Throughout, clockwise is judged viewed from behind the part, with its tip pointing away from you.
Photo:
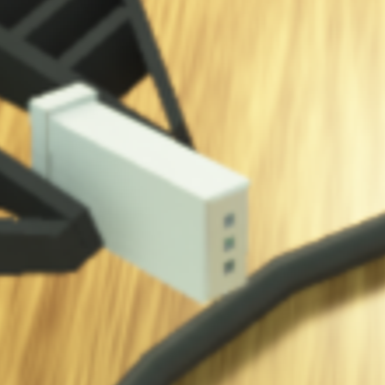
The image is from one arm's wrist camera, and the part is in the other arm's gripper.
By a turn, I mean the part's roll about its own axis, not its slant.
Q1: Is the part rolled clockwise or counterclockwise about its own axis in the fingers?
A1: Counterclockwise

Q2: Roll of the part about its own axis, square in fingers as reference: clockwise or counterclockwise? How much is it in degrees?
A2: Counterclockwise, 23.9 degrees
